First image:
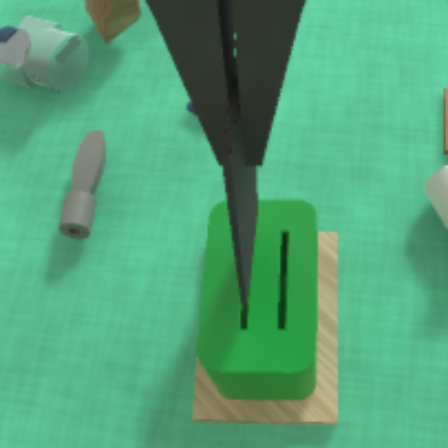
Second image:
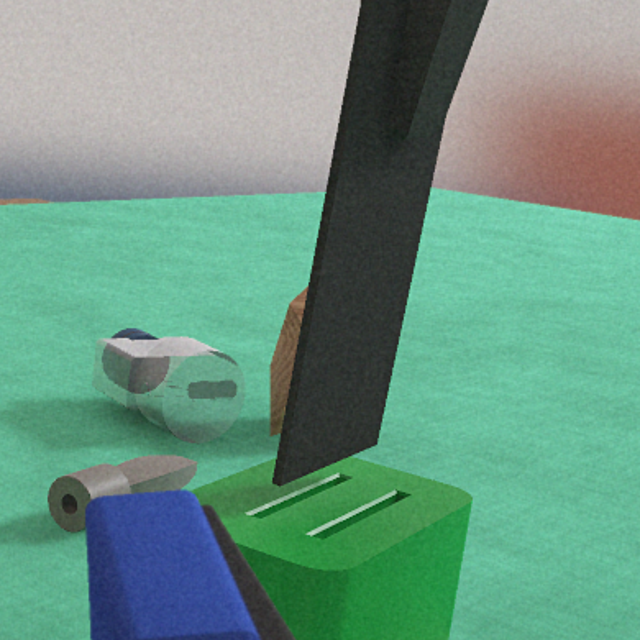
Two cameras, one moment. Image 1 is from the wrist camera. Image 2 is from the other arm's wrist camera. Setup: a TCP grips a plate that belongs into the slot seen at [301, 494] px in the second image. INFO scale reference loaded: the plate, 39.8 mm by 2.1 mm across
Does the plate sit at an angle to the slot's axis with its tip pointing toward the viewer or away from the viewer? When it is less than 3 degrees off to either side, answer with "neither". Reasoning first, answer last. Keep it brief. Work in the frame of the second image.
If it were straight, the plate would be seen about 73° from end-on
It's seen about 69° from end-on
Its top leans 73 - 69 = 4° toward the viewer, so its tip points away from the viewer
So: away

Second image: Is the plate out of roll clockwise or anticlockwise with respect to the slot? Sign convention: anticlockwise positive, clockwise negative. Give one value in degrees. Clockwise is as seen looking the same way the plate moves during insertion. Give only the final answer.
-3

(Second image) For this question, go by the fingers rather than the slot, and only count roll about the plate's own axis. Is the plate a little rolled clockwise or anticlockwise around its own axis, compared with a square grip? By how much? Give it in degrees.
clockwise, 2 degrees

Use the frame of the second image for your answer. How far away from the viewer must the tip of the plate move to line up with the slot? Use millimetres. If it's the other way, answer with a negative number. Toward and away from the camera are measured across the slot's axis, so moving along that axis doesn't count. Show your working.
The second image: tip at [326, 463], slot at [301, 494]
The first image: tip at [250, 257], slot at [246, 278]
Let g be the gap along the axis, d the offset away from the second image's camera, and s the offset to the right in the second image
s ≈ 4.2 mm
In the second image it looks 7.3 mm out along the axis: 0.95 g + 0.31 d = 7.3
In the first image it looks 7.3 mm out along the axis: 0.43 g + 0.89 d + 0.13 s = 7.3
Solving: g = 6.2 mm, d = 4.6 mm
So: -4.6

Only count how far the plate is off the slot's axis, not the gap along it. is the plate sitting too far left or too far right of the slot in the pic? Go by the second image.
too far right

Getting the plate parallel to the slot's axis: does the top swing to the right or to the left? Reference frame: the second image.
left

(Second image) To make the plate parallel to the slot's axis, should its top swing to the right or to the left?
left
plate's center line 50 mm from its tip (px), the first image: [244, 190]
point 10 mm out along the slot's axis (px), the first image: [243, 267]
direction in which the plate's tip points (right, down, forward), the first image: [-0.01, 0.33, 0.94]
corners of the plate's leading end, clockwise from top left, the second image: [271, 483], [368, 442], [377, 445], [280, 487]
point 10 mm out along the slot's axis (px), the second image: [308, 449]
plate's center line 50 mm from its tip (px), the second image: [371, 237]
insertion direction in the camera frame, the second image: [-0.09, 0.97, 0.23]
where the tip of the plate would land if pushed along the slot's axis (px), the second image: [322, 491]
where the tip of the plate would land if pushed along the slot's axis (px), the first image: [251, 264]
